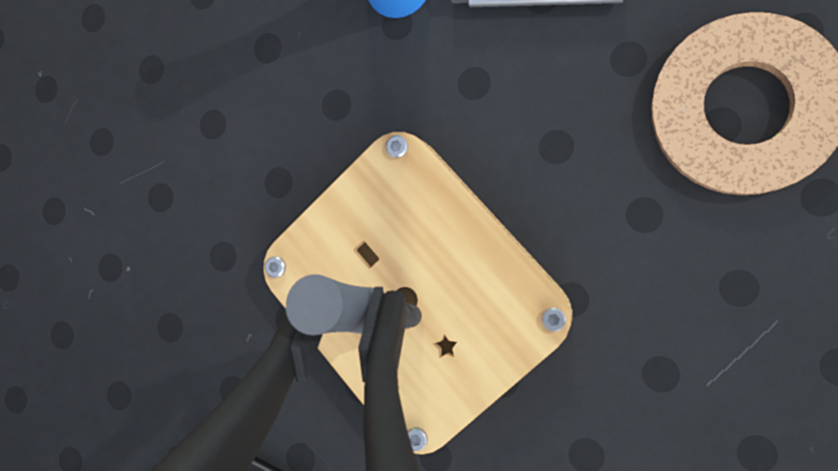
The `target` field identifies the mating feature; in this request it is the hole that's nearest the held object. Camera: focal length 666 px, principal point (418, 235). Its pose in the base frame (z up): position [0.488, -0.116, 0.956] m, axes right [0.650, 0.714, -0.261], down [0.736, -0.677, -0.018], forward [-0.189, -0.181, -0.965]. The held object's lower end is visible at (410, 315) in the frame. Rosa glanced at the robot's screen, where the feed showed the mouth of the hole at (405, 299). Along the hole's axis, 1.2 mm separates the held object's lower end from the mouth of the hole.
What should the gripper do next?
Tilt the held object's rear end 6 degrees down in the image and 4 degrees farther from the camera, pivoting on its leading end. Shift the held object 4.3 mm up in the image and 0.5 mm farther from the camera. Then slide it straight in.
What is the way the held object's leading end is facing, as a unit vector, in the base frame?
[0.07, -0.11, -0.99]
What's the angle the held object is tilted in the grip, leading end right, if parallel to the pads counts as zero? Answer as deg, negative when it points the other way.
7
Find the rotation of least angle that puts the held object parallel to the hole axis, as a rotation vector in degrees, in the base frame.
[6, 4, 0]
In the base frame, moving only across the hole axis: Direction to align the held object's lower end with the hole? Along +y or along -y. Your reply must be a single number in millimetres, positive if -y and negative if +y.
-1.3
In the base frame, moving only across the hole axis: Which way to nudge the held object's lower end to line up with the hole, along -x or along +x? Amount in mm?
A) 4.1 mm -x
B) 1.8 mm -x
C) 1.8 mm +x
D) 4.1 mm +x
A
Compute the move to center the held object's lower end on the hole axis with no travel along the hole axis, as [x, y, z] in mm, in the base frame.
[-4.1, 1.3, 0.0]
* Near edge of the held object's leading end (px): (421, 312)
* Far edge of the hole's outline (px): (393, 303)
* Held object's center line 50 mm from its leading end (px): (344, 307)
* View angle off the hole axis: 17 degrees
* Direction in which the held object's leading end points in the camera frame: [0.23, 0.14, 0.96]
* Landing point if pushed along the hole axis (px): (411, 315)
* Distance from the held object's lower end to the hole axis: 4.3 mm
